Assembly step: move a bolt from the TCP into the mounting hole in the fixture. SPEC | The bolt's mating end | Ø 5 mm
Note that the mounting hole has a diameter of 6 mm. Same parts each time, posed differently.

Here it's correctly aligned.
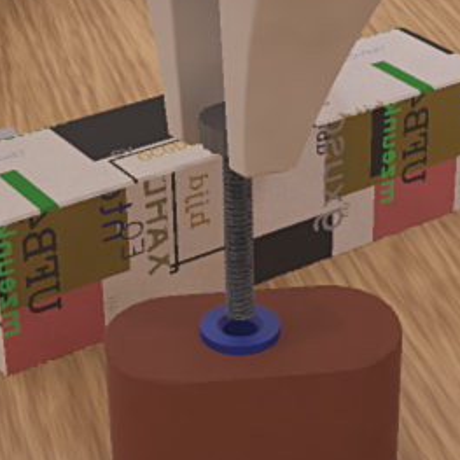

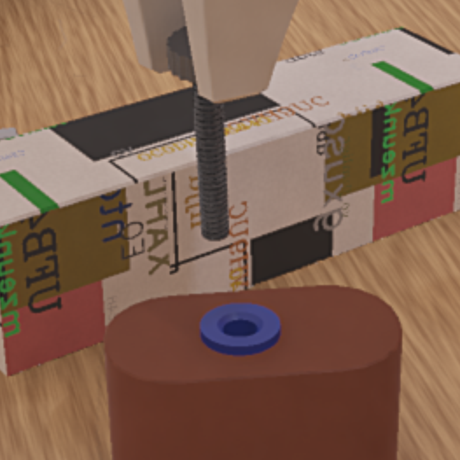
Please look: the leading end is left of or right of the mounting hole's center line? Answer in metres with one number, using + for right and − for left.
-0.0039
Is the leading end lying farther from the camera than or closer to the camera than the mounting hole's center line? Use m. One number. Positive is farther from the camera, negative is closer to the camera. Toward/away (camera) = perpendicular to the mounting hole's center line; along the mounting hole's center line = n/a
0.0066
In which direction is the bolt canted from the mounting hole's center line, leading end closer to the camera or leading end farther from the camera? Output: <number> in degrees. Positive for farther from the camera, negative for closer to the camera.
6
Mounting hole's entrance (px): [240, 324]
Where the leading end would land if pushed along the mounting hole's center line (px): [217, 304]
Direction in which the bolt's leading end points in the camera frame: [0.00, 0.80, 0.60]

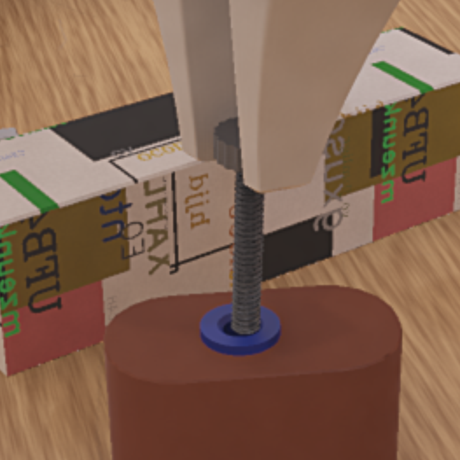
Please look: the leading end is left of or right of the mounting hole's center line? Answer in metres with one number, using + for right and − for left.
0.0009
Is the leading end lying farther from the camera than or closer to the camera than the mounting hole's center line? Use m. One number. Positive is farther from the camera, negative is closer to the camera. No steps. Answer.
-0.0012
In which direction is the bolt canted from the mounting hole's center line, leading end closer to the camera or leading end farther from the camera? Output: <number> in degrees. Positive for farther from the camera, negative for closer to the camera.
1
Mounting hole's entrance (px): [240, 324]
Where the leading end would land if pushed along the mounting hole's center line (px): [245, 328]
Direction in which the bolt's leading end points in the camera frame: [-0.05, 0.85, 0.53]

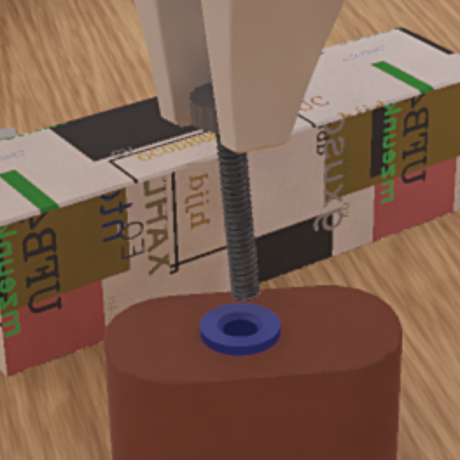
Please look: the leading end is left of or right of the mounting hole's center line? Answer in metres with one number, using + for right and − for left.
0.0010
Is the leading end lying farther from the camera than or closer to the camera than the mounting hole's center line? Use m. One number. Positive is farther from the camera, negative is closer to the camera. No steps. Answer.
0.0011
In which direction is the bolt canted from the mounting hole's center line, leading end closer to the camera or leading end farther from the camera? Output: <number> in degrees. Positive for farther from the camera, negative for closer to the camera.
-1
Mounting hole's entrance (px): [240, 324]
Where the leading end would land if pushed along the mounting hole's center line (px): [246, 320]
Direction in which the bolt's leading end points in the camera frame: [0.05, 0.86, 0.50]

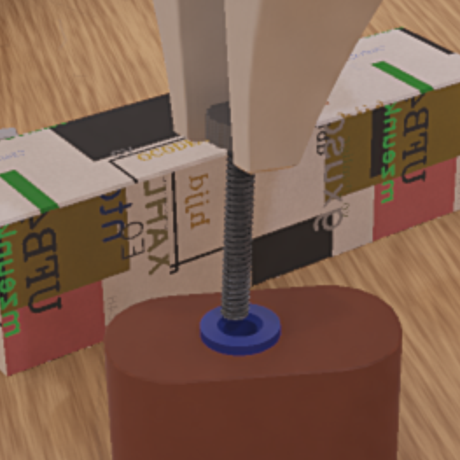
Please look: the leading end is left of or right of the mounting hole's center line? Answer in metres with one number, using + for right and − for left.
-0.0009
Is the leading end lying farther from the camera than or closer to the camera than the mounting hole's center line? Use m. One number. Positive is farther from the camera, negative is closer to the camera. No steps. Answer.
0.0028
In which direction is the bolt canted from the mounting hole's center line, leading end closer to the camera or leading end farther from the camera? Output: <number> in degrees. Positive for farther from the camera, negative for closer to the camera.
-4
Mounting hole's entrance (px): [240, 324]
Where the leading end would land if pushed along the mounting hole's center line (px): [234, 315]
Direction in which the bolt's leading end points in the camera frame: [-0.06, 0.89, 0.46]

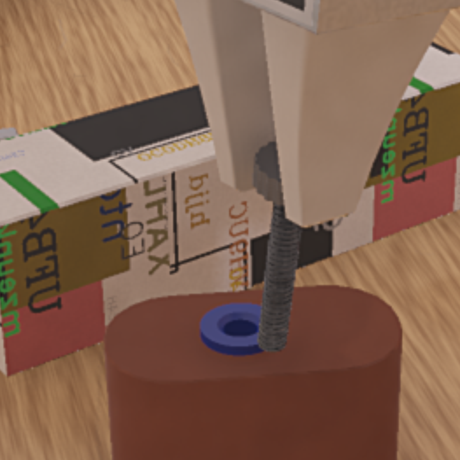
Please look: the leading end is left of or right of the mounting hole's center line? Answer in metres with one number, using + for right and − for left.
0.0052
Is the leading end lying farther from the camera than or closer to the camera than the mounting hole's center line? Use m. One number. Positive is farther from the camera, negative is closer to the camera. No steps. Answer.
-0.0086
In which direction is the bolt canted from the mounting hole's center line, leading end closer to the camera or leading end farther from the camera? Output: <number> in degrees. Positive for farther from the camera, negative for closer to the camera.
8
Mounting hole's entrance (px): [240, 324]
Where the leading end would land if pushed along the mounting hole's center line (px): [271, 351]
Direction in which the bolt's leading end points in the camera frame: [-0.12, 0.77, 0.63]

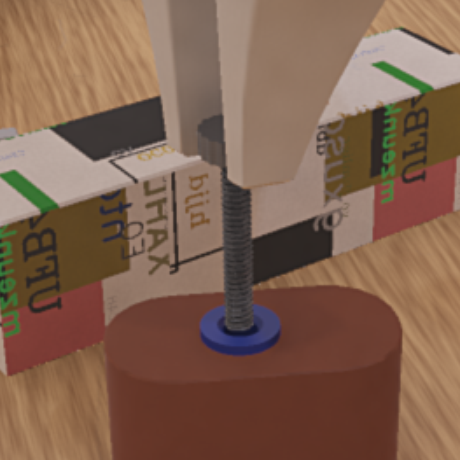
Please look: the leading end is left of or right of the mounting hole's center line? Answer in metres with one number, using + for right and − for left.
-0.0002
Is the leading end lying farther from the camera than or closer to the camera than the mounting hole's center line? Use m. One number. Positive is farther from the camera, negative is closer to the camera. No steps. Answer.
-0.0001
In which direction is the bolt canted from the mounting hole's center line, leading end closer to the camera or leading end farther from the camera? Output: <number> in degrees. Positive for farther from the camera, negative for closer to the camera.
0
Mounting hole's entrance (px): [240, 324]
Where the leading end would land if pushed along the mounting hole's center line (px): [239, 324]
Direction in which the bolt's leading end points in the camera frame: [-0.01, 0.86, 0.51]

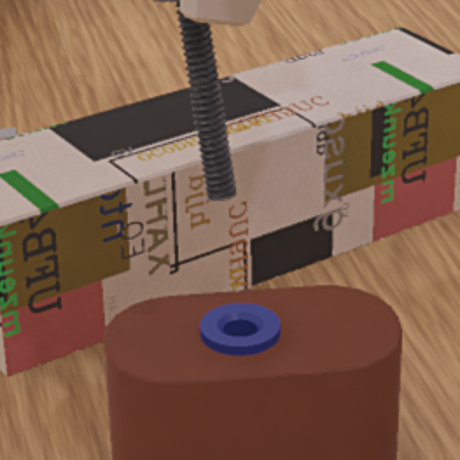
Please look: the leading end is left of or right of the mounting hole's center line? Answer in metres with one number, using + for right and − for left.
-0.0025
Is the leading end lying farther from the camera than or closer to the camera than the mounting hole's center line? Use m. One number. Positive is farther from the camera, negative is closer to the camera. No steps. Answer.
-0.0072
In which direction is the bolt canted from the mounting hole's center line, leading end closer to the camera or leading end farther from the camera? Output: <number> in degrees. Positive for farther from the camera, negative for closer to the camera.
-9
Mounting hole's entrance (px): [240, 324]
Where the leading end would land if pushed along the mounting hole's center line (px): [225, 348]
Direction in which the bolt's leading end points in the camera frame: [0.12, 0.91, 0.38]
